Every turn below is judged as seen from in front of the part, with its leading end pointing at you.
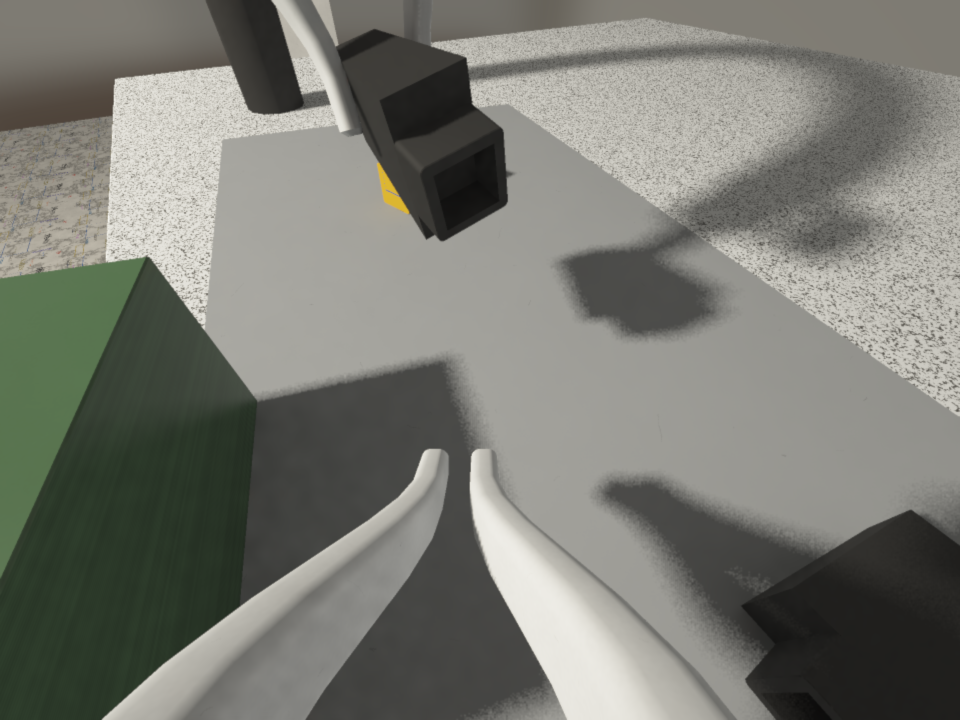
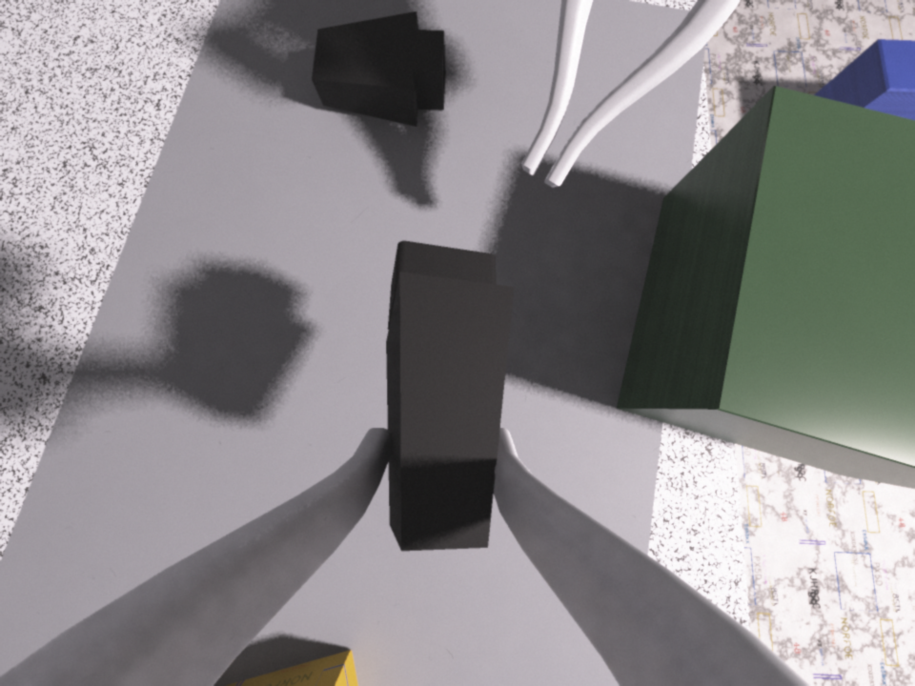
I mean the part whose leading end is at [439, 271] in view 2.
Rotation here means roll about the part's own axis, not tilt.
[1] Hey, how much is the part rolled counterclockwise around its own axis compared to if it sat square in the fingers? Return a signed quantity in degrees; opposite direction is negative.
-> 14
